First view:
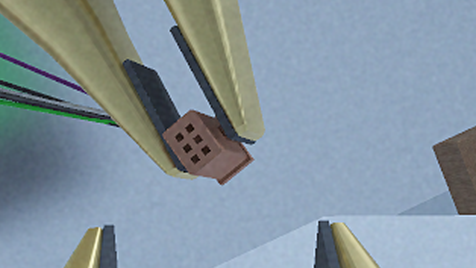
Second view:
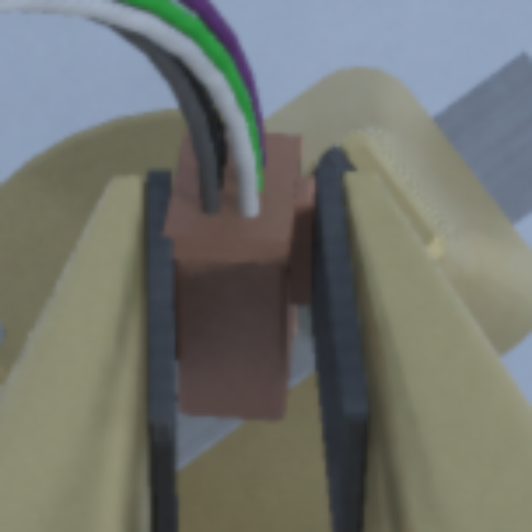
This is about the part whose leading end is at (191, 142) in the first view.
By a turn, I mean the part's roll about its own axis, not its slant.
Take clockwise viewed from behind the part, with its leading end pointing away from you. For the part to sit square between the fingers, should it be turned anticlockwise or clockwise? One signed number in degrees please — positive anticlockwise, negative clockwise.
8
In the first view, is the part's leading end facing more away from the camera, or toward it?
Toward
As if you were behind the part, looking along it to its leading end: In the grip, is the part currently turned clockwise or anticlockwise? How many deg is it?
8° clockwise
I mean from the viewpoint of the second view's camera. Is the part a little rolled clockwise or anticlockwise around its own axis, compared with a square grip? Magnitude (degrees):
8° clockwise
